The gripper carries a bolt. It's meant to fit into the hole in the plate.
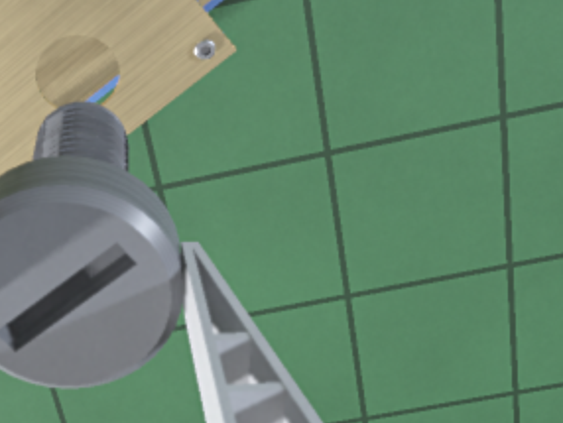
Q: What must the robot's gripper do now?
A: Swing the bolt's back end 4° to the right and 6° further from the camera, pivoting on its tip. Then push it straight in.
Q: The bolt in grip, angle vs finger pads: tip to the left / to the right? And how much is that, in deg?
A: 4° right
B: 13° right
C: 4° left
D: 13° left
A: A
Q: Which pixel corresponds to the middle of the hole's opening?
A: (77, 75)
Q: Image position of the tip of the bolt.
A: (83, 143)
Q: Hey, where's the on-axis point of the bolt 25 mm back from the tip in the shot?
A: (77, 192)
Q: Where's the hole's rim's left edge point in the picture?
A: (35, 78)
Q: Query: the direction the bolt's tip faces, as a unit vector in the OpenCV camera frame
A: [0.02, -0.50, 0.86]
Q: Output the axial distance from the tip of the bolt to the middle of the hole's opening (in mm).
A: 35 mm
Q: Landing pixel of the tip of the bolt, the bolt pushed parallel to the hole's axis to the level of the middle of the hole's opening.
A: (77, 74)
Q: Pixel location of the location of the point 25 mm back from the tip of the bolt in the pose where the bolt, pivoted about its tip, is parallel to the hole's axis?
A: (87, 203)
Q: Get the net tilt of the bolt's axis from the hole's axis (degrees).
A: 7°
